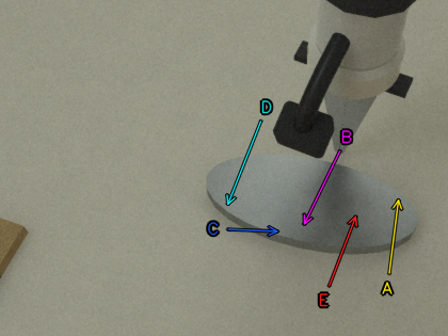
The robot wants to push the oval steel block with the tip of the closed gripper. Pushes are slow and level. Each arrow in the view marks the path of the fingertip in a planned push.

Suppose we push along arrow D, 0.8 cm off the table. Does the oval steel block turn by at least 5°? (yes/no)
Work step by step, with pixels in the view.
The push goes from (261, 120) to (227, 204).
In the view, it goes mostly down.
The center of mass is at (309, 203).
The push's line passes left of the center of mass.
Pushing down, left of the center of mass, turns it counterclockwise.
Answer: yes
